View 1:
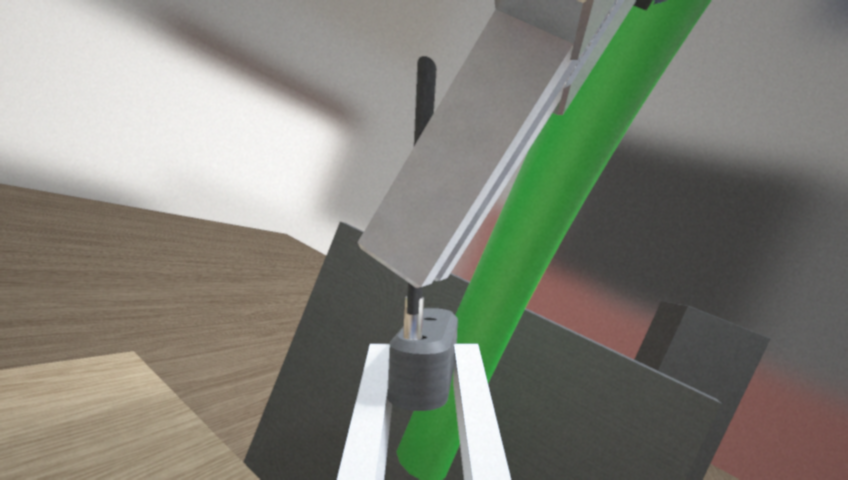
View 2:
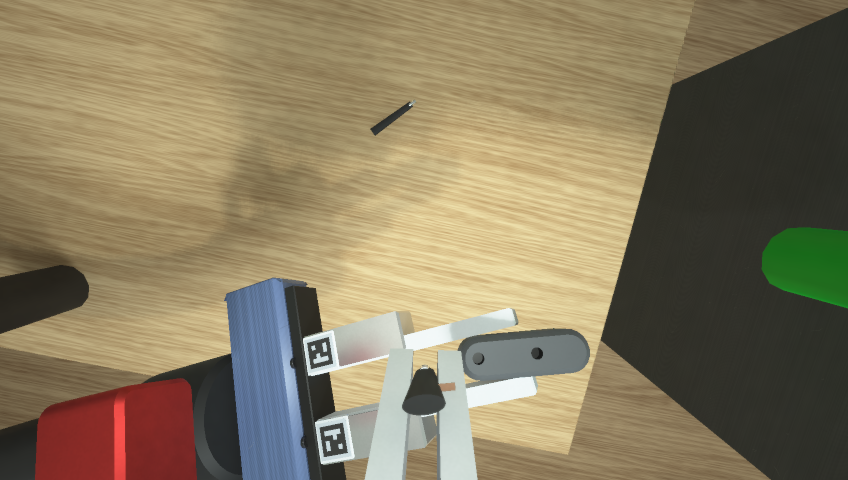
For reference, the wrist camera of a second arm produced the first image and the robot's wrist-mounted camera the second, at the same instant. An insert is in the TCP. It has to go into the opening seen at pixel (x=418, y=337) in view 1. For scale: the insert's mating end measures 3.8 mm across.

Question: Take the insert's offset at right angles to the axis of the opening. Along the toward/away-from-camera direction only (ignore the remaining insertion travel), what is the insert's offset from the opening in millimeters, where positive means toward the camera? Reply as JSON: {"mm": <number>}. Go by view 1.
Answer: {"mm": 20}
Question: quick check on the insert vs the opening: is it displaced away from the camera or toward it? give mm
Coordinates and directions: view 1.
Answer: toward the camera, 20 mm
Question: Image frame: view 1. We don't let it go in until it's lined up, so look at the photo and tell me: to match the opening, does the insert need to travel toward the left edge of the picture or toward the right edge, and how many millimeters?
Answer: Toward the right edge, 1 mm
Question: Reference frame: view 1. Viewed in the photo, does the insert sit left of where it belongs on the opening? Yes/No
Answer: Yes
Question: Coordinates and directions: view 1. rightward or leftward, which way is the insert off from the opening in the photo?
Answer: leftward
